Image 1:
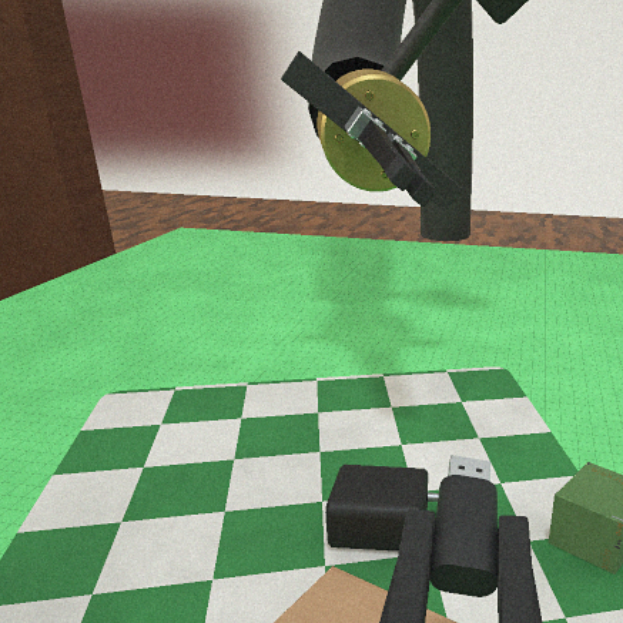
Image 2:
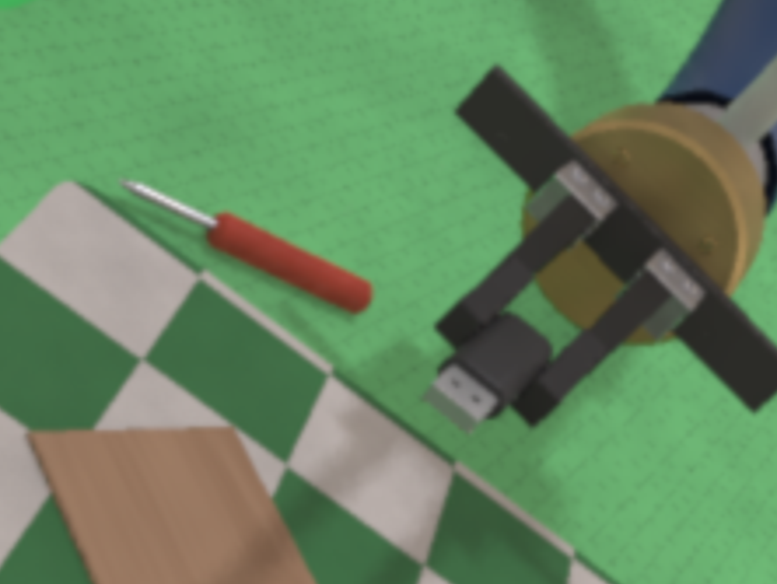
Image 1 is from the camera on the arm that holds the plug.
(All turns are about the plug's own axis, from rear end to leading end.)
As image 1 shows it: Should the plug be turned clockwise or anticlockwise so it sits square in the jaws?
Anticlockwise
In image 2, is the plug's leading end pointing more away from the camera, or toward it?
Toward
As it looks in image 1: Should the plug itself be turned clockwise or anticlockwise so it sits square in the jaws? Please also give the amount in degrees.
Anticlockwise, 8 degrees
